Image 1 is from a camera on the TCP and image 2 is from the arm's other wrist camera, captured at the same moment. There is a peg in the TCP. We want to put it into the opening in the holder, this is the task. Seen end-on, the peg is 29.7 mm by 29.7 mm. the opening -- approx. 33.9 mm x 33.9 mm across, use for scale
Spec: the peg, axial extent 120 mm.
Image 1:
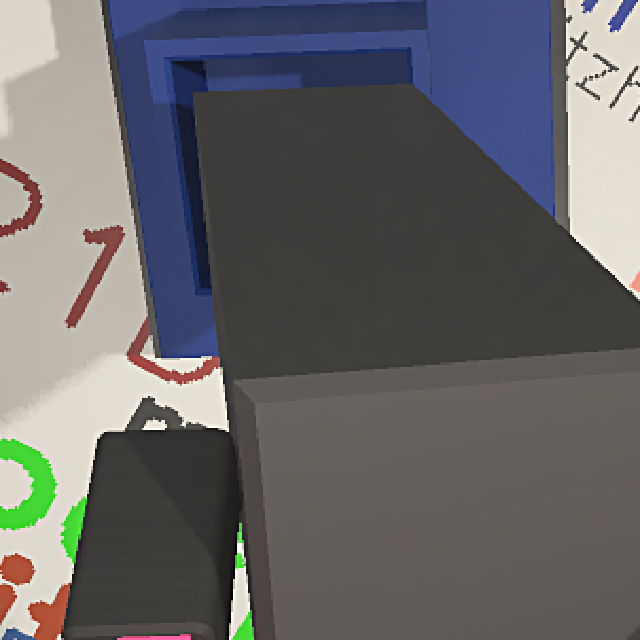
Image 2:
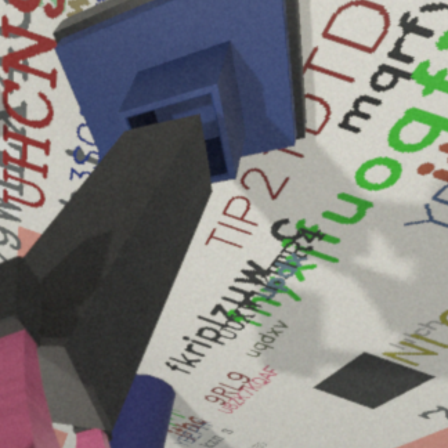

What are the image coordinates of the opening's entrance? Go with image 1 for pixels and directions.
(300, 175)
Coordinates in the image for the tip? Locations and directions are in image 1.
(310, 195)
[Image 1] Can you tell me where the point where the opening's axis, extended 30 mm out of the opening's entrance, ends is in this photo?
(282, 228)
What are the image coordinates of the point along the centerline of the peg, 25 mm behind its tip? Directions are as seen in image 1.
(329, 238)
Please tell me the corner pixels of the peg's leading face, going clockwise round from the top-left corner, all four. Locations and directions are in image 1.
(201, 99), (403, 91), (410, 283), (221, 296)
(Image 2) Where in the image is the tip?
(169, 160)
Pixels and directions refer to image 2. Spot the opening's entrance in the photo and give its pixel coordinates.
(177, 147)
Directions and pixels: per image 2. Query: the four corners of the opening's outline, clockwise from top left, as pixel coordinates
(126, 118), (210, 94), (227, 174), (152, 189)
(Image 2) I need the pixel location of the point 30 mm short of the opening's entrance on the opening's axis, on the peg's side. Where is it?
(162, 192)
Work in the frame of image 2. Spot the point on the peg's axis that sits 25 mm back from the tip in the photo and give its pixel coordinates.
(151, 190)
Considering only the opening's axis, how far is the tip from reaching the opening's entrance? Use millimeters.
13.0 mm
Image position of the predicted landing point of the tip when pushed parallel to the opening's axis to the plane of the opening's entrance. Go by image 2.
(176, 141)
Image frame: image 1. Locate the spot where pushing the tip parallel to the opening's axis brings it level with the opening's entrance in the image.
(316, 174)
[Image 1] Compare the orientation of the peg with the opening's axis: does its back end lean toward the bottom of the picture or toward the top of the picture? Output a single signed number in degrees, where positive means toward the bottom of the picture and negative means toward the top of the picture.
-1
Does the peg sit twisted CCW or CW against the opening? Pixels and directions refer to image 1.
It sits twisted 2° CW.
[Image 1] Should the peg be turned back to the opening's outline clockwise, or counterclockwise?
counterclockwise
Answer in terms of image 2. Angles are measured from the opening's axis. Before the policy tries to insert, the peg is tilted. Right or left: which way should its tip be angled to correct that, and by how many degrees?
Left, 6 degrees
